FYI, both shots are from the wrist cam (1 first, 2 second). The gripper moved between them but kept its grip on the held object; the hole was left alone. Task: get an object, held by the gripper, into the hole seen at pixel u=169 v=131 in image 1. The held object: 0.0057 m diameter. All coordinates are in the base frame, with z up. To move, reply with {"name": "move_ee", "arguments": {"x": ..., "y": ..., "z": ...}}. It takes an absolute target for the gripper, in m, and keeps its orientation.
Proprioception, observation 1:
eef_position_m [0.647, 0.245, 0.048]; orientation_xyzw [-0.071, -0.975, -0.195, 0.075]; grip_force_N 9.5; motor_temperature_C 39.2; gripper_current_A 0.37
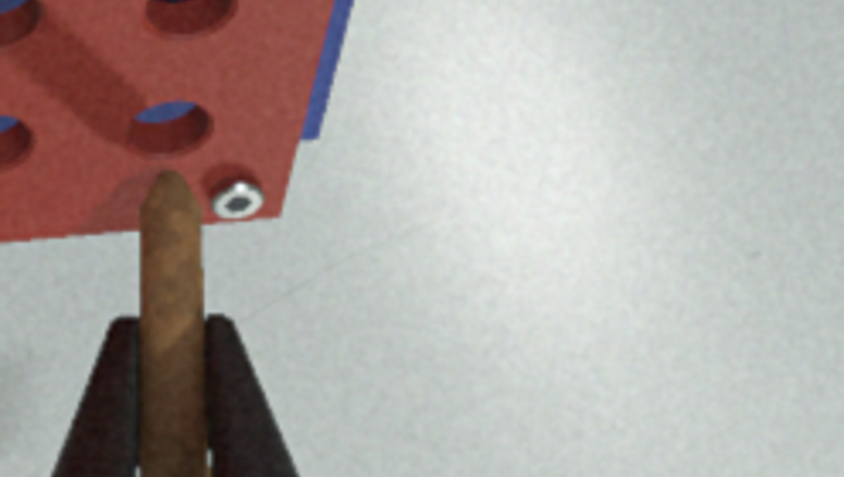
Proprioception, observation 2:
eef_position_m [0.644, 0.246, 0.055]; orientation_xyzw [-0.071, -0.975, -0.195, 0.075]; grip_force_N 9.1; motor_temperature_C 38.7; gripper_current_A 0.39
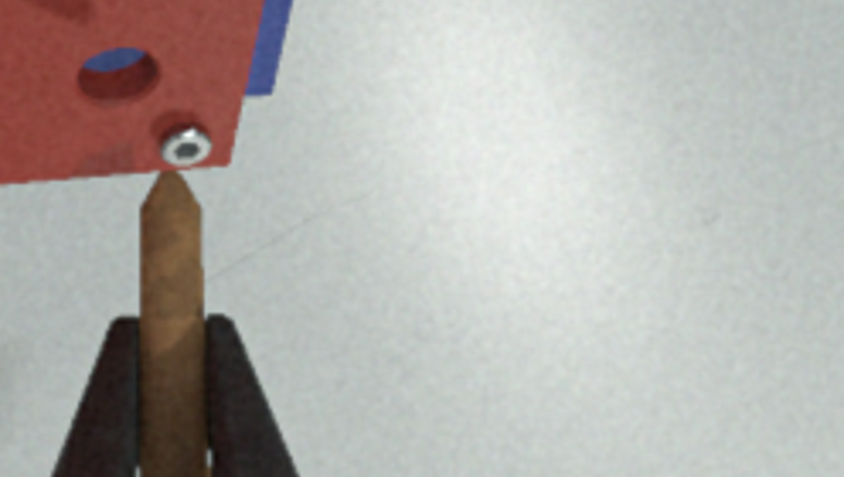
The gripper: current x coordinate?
0.644
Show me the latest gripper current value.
0.39 A
